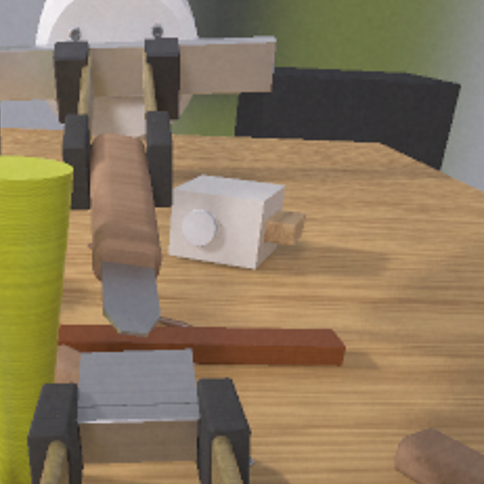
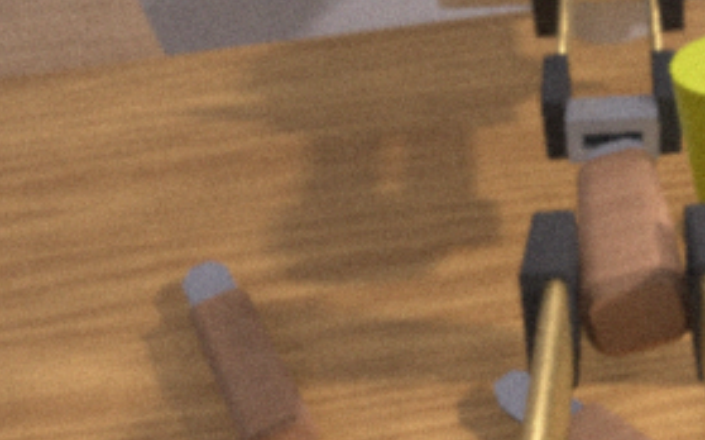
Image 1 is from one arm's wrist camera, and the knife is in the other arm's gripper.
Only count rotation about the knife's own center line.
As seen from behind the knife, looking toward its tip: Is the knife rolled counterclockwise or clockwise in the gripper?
Counterclockwise
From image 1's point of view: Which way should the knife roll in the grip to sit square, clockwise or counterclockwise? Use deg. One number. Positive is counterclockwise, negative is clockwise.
12.5
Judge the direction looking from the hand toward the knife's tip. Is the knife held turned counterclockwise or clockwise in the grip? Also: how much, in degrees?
Counterclockwise, 12.5°
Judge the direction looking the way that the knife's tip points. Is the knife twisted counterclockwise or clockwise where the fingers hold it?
Counterclockwise
